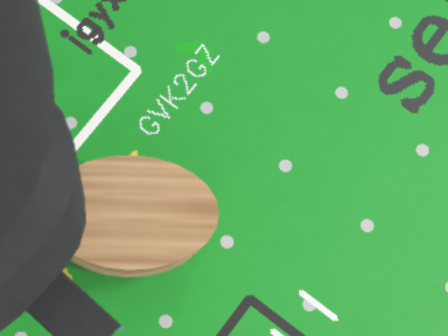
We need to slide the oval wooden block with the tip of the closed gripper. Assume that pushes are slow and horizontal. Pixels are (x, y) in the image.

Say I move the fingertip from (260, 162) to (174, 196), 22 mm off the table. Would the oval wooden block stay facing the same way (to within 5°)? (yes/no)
yes
